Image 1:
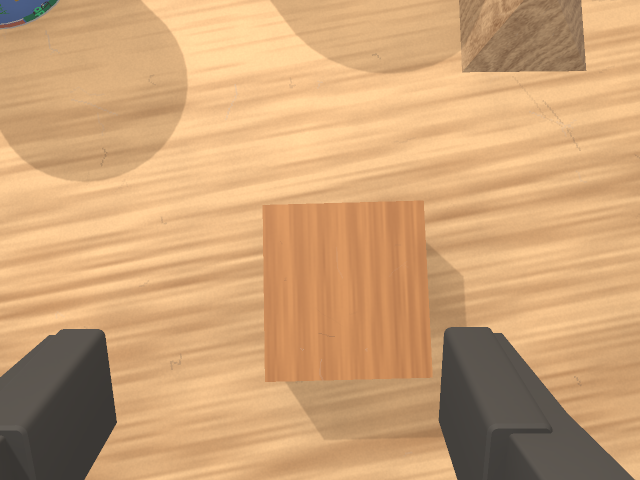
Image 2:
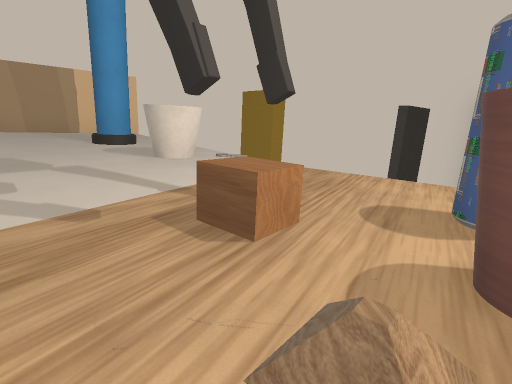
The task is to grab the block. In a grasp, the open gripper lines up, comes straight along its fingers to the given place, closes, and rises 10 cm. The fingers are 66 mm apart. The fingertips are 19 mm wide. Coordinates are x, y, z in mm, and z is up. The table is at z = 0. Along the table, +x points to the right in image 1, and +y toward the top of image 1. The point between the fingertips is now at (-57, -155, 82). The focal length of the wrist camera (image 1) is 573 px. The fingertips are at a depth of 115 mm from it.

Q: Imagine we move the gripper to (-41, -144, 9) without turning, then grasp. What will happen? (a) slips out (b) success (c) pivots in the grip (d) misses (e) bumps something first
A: b

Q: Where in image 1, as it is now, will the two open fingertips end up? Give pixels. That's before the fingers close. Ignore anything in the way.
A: (243, 319) and (444, 318)
